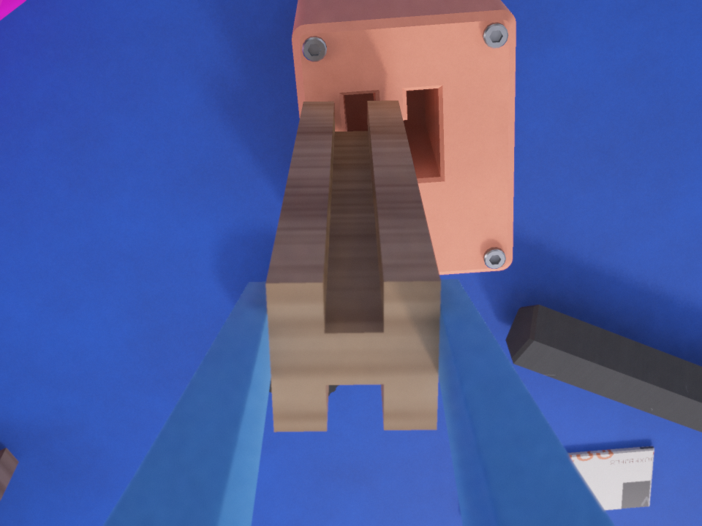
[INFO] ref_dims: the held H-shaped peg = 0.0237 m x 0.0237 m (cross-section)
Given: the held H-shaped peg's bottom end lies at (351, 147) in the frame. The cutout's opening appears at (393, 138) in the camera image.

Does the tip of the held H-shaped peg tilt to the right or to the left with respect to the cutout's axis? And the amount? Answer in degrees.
0 degrees
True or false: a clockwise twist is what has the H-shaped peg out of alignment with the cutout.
True
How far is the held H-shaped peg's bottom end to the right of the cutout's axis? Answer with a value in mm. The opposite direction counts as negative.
-11
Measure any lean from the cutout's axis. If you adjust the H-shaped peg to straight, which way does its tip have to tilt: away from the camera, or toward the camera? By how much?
Toward the camera, 5 degrees
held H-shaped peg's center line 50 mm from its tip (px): (352, 213)
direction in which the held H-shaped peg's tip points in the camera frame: [-0.01, -0.39, 0.92]
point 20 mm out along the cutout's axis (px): (398, 166)
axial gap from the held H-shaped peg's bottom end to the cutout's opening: 4 mm
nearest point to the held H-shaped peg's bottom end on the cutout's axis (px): (394, 143)
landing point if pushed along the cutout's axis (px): (351, 141)
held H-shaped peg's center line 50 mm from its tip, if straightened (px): (356, 231)
